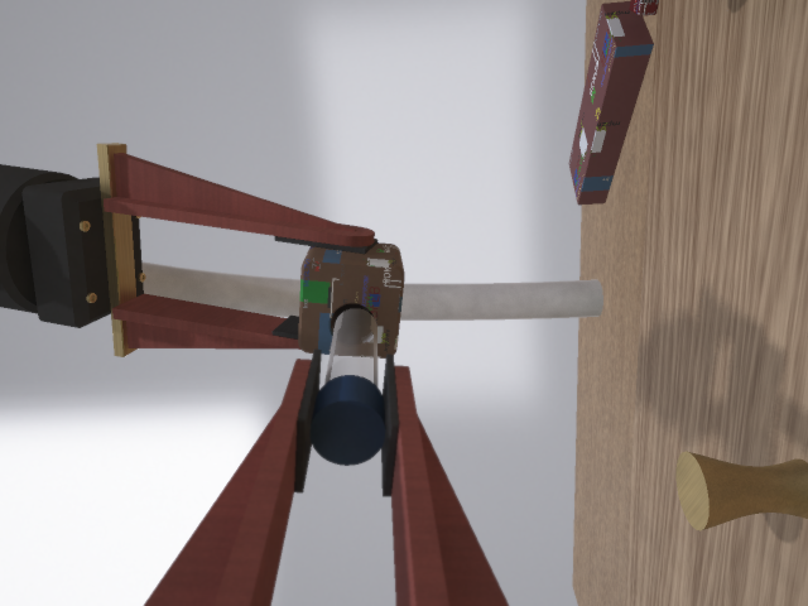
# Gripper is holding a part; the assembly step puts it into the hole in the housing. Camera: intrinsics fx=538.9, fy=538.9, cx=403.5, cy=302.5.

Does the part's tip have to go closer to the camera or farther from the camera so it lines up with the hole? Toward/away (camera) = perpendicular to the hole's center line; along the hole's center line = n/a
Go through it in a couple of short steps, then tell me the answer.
Leading end at [356, 327], hole at [353, 325]
Gap along the axis ≈ 5.5 mm
Pushed straight in, it lands at [356, 322]
Its miss has a component of 3.3 px closer to the camera
Scale that way ≈ 2.24 px/mm
Offset = 3.3 / 2.24 = 1.5 mm
Answer: farther
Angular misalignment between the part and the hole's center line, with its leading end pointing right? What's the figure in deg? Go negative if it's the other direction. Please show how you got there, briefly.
Leading end at [356, 327]
50 mm back along its center line: [351, 387]
If it were straight, that would be at [351, 387]
The difference has a component of 0.0 px right
At about 3.16 px/mm, that's 0.0 / 3.16 = 0.0 mm
Its tail end leans asin(0.0 / 50) = 0° that way
Answer: 0
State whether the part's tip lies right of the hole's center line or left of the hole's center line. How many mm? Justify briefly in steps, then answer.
Leading end at [356, 327], hole at [353, 325]
Gap along the axis ≈ 5.5 mm
Pushed straight in, it lands at [356, 322]
Its miss has a component of 3.0 px right
Scale that way ≈ 2.42 px/mm
Offset = 3.0 / 2.42 = 1.2 mm
Answer: 1.2 mm right
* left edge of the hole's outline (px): [330, 323]
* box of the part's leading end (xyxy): [336, 309, 375, 344]
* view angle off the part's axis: 22°
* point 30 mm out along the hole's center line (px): [350, 356]
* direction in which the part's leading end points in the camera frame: [-0.05, -0.34, 0.94]
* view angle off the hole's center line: 22°
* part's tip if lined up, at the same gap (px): [352, 330]
